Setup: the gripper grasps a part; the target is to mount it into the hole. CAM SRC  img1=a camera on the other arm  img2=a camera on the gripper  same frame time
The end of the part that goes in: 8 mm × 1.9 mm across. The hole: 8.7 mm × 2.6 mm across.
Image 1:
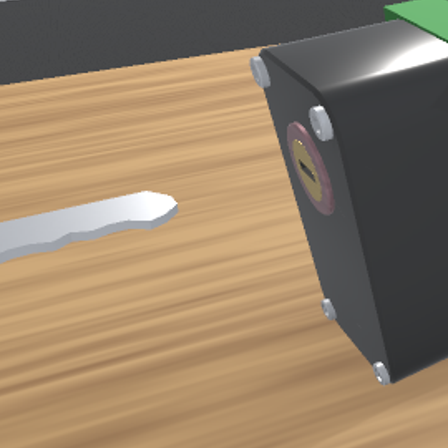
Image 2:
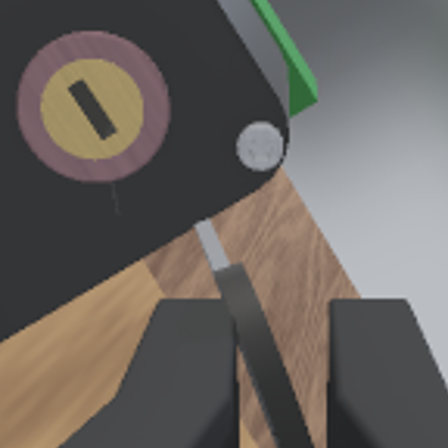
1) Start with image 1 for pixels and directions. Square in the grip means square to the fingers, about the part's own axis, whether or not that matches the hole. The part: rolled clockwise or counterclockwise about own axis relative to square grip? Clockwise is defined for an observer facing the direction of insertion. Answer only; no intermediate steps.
counterclockwise
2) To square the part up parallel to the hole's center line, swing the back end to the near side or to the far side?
far side
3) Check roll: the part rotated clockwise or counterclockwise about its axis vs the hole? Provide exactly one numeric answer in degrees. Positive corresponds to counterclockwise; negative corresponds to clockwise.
-14
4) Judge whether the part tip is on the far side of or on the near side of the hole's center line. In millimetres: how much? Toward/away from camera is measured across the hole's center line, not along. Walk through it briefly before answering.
Image 1: tip at [174, 204], hole at [307, 170]
Image 2: tip at [208, 241], hole at [92, 109]
Let g be the gap along the axis, d the offset away from image 1's camera, and s the offset downward in image 1
s ≈ -1.2 mm
In image 1 it looks 24.1 mm out along the axis: 0.97 g + 0.24 d = 24.1
In image 2 it looks 19.2 mm across the axis (right is positive): -0.99 d - 0.11 s = 19.2
Solving: g = 29.6 mm, d = -19.3 mm
Final answer: 19.3 mm to the near side
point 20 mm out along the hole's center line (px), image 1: [217, 198]
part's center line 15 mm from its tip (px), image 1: [83, 225]
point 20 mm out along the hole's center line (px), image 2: [75, 148]
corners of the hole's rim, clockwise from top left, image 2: [66, 87], [82, 78], [118, 131], [102, 140]
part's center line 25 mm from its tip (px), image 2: [243, 323]
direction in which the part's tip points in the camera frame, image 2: [-0.19, -0.40, 0.89]
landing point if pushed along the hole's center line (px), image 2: [217, 174]
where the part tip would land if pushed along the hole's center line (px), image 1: [327, 158]
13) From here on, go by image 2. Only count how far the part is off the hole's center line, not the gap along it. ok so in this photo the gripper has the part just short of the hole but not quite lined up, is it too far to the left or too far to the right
too far to the right
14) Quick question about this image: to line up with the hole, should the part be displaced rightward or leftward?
It should be displaced leftward.
